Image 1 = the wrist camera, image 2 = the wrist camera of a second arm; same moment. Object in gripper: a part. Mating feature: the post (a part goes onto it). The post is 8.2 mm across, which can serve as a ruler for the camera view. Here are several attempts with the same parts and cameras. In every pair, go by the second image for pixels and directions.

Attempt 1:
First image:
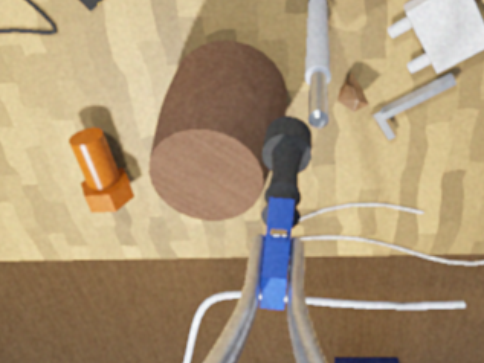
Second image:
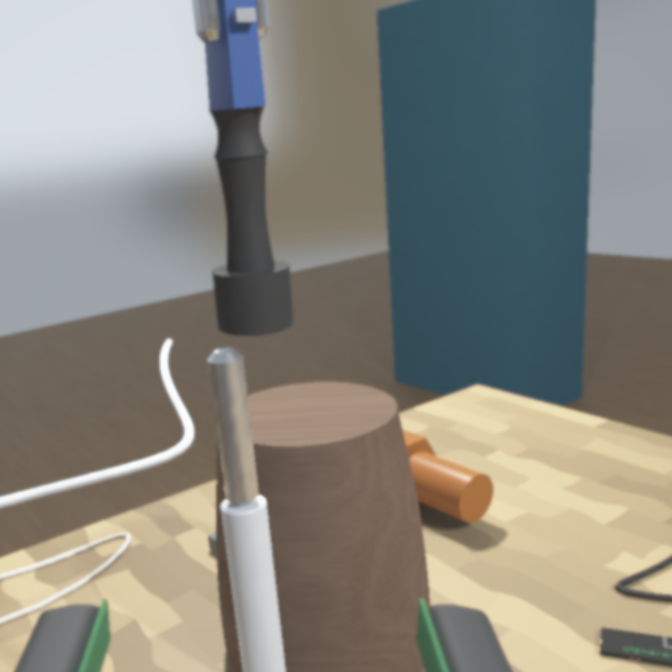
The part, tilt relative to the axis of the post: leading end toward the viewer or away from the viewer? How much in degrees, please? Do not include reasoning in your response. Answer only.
2° away
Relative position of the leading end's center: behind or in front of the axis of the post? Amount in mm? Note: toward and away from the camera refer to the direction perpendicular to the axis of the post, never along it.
9.5 mm behind
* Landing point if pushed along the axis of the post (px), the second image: (256, 336)

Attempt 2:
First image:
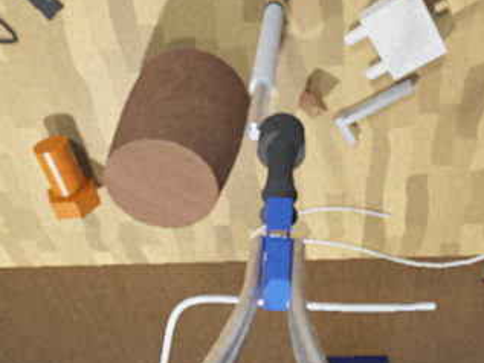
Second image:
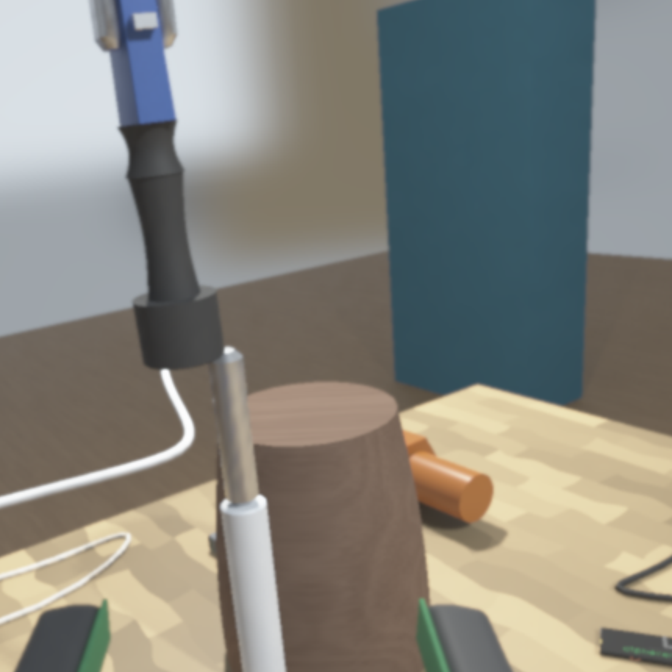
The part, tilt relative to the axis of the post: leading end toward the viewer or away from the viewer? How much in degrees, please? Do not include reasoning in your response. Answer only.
1° away
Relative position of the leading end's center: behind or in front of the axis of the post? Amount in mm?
6.0 mm in front
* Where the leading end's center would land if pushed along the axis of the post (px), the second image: (185, 363)

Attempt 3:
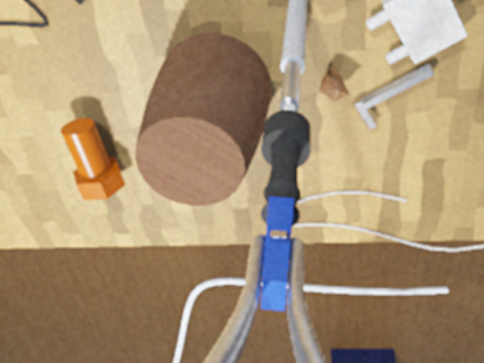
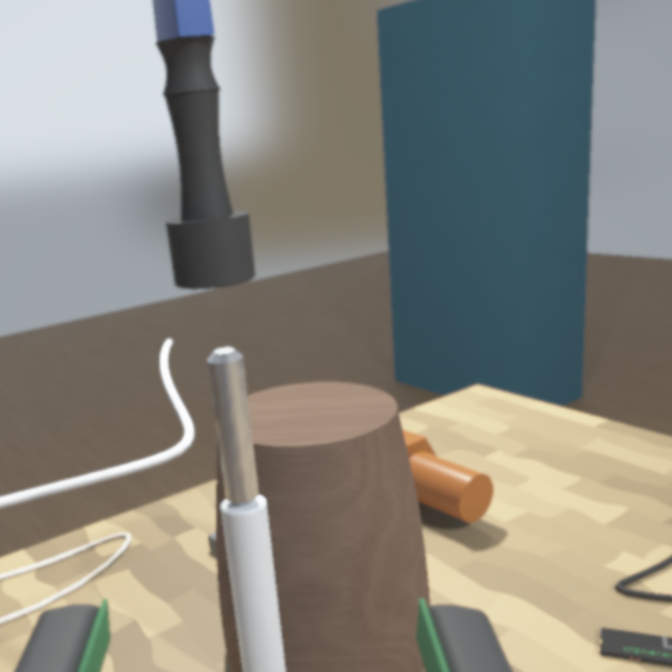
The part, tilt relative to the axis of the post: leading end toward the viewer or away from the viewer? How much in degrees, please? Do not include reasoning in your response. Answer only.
0°
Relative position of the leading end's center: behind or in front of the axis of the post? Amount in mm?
0.0 mm
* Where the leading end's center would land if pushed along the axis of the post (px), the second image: (224, 350)

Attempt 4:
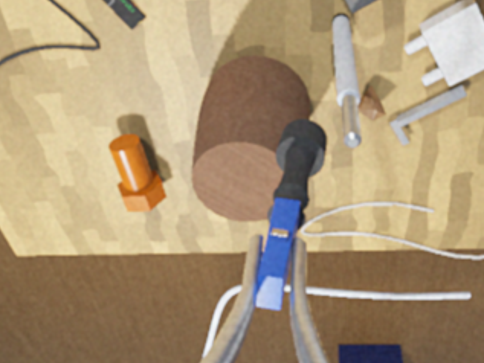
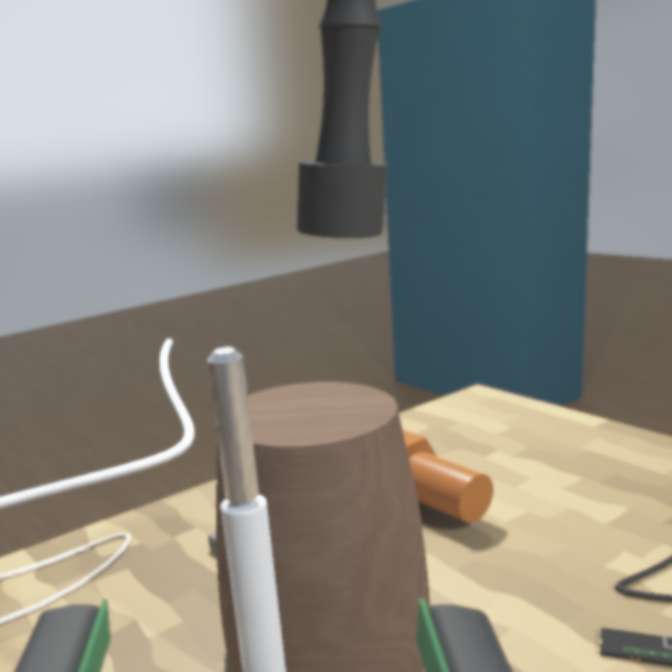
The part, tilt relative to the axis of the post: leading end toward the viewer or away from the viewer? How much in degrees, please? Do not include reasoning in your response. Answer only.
1° away
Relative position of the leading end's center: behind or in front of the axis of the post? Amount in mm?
5.1 mm in front
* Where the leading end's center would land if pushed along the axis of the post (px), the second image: (347, 344)

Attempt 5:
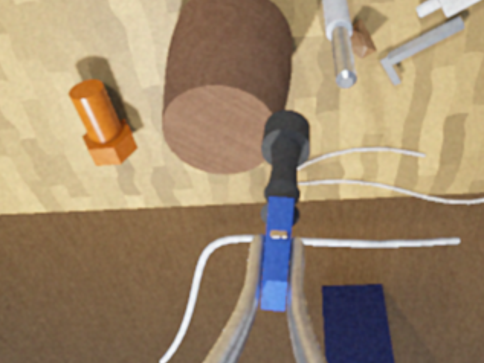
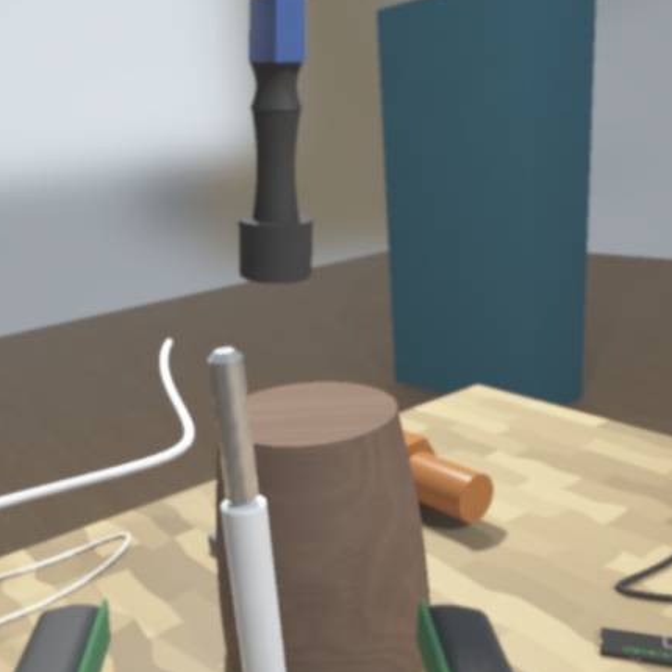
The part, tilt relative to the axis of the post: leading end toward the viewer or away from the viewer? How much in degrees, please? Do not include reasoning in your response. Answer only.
5° away
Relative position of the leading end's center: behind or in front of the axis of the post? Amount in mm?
22.3 mm behind
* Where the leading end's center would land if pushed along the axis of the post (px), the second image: (280, 321)

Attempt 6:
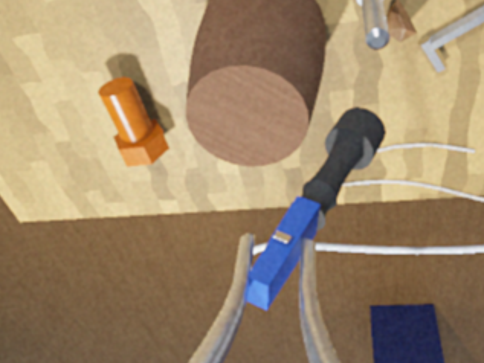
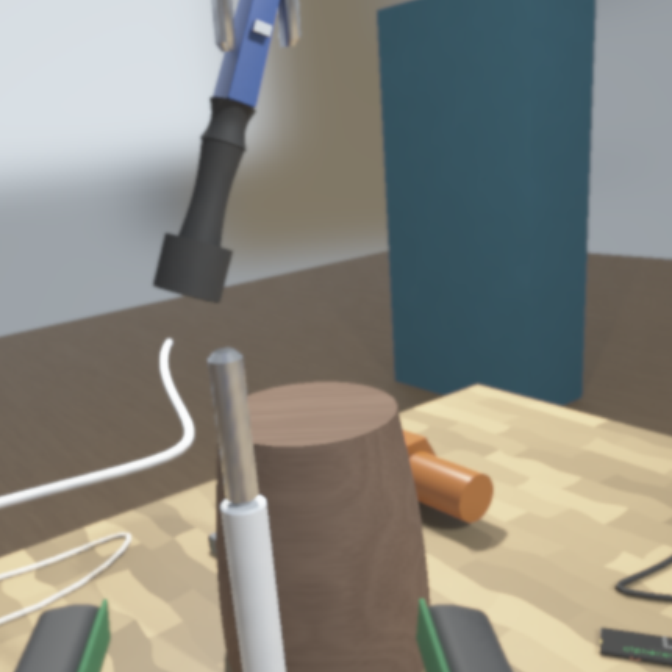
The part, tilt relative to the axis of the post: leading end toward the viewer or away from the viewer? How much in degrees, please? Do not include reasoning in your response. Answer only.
8° toward
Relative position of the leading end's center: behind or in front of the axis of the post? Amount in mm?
29.5 mm behind
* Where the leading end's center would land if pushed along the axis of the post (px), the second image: (190, 325)
